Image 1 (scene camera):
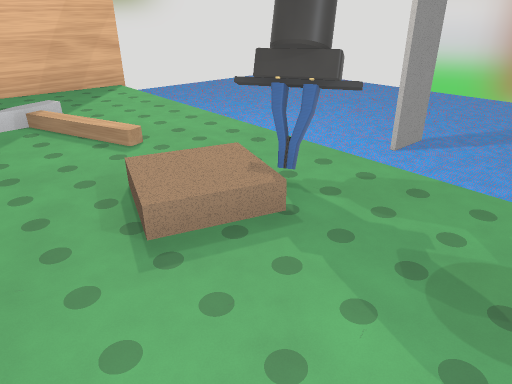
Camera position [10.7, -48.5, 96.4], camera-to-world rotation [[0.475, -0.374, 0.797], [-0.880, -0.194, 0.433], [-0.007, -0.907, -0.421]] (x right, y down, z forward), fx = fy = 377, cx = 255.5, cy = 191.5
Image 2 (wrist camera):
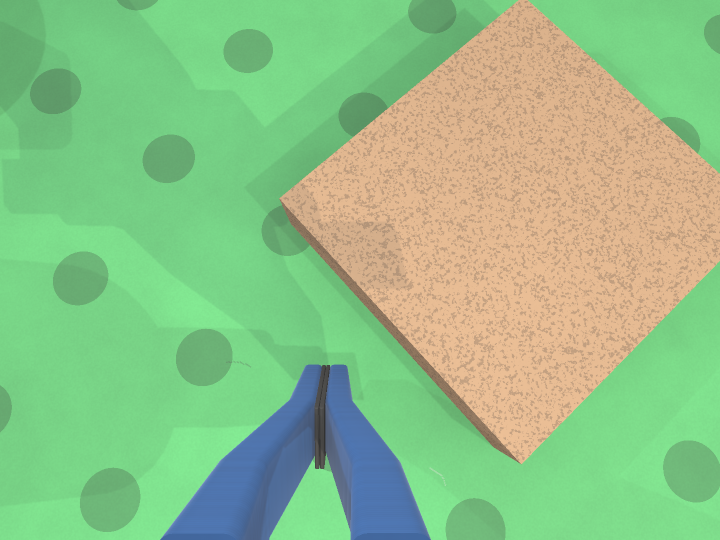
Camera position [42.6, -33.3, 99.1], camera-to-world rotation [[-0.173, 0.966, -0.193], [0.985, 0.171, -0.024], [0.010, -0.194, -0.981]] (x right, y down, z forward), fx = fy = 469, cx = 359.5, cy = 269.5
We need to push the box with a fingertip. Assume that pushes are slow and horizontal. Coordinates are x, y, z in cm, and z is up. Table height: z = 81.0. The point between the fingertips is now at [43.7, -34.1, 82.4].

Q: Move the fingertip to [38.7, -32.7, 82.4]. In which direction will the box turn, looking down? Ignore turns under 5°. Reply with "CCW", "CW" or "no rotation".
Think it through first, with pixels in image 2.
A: The push goes from [326, 390] to [389, 256].
In image 2, it goes mostly up.
The center of mass is at [508, 219].
The push's line passes left of the center of mass.
Pushing up, left of the center of mass, turns it clockwise.
Answer: CW
